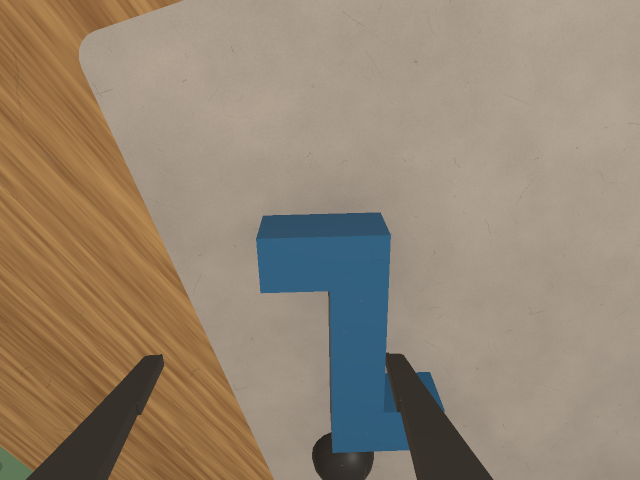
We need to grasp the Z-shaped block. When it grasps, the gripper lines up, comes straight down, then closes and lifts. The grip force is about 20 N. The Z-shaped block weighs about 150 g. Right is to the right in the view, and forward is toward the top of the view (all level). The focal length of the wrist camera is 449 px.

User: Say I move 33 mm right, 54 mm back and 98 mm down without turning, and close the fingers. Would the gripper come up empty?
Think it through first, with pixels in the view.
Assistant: Open fingertips: [295, 327] and [413, 326]
Their height above the table: 12 mm
Way in: clear.
The fingers overlap it by 19 mm from their tips.
Width at the pads: 26 mm
Once gripped, the pads press on it head-on.
Weight: about 150 g
Center of mass: [355, 337], 4 mm horizontally from the middle of where it's gripped
The pads can hold that.
Answer: No
